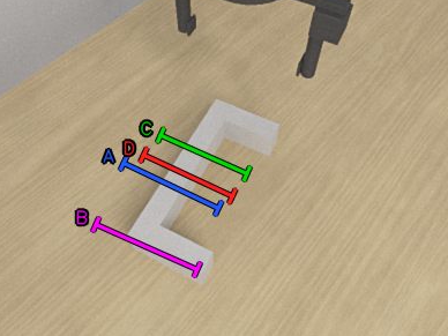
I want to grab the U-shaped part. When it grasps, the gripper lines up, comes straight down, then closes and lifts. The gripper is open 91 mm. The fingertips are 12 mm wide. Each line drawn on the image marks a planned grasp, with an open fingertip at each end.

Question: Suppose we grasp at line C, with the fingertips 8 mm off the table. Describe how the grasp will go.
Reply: It's held firmly, and lifts cleanly.
